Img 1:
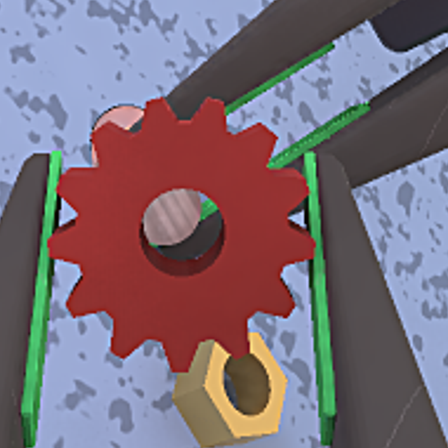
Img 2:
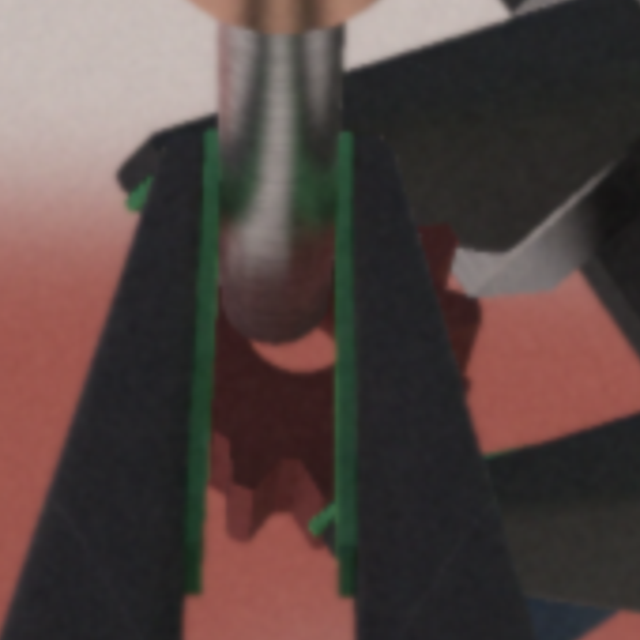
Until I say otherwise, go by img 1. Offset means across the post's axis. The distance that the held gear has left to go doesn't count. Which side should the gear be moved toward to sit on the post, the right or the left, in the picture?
left
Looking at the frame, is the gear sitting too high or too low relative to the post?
Too low
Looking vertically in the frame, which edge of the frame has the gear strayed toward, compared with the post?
The bottom edge
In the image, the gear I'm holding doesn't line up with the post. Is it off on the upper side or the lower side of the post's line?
lower
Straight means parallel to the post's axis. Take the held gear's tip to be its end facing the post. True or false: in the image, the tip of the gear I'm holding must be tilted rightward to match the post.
False
